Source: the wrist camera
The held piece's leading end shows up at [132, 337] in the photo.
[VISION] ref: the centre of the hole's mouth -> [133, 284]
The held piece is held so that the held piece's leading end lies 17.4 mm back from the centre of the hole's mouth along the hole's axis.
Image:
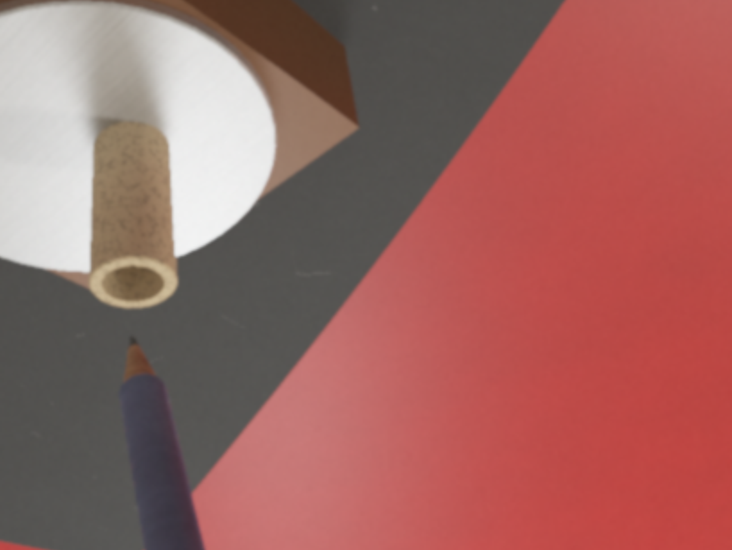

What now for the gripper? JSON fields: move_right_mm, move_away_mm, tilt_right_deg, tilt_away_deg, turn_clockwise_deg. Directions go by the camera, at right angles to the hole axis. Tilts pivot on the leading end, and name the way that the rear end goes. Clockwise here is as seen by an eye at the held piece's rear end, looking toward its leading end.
{"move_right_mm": 0.3, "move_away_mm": 7.7, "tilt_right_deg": -6, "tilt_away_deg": 25, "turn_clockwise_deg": 0}
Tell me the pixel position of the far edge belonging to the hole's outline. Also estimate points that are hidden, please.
[133, 301]
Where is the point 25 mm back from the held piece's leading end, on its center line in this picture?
[148, 422]
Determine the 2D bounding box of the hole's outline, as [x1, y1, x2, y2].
[101, 265, 164, 301]
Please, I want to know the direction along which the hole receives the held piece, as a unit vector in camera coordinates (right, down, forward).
[-0.05, -0.78, 0.63]
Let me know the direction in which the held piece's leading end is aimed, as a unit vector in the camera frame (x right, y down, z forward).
[-0.16, -0.43, 0.89]
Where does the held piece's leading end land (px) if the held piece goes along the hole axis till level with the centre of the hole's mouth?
[130, 261]
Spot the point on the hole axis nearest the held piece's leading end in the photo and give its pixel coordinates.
[134, 359]
